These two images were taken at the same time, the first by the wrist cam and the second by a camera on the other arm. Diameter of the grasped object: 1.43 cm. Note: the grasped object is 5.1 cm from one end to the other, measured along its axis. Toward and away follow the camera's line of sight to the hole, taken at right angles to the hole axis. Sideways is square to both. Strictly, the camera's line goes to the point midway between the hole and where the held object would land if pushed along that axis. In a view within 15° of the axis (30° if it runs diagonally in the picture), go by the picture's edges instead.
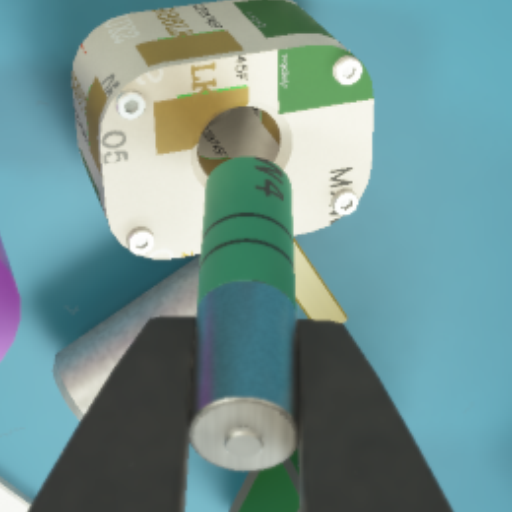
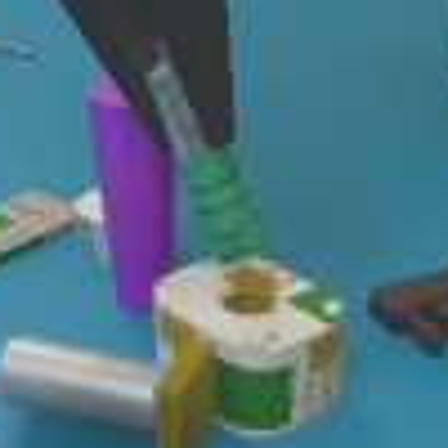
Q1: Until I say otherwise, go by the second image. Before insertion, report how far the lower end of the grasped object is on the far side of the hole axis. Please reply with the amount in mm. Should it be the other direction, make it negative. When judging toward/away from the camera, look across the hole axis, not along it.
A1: 1.6
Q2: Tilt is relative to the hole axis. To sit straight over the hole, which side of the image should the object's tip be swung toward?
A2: Left
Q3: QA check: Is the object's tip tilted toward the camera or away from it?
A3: The tip is tilted 9° toward the camera.
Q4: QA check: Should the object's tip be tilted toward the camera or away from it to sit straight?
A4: The tip should be tilted 9° away from the camera.
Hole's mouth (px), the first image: (242, 150)
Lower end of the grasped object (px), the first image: (248, 189)
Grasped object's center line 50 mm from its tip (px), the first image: (243, 437)
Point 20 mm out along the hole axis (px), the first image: (281, 205)
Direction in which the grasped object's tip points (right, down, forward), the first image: [0.04, -0.57, 0.82]
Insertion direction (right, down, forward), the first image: [-0.29, -0.41, 0.87]
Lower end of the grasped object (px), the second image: (240, 254)
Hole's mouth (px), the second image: (249, 298)
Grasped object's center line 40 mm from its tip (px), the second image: (187, 104)
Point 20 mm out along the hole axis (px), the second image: (250, 228)
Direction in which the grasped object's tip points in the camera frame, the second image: [0.34, 0.81, 0.48]
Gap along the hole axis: 12.0 mm
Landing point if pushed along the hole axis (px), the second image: (240, 295)
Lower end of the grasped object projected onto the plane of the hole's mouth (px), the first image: (226, 157)
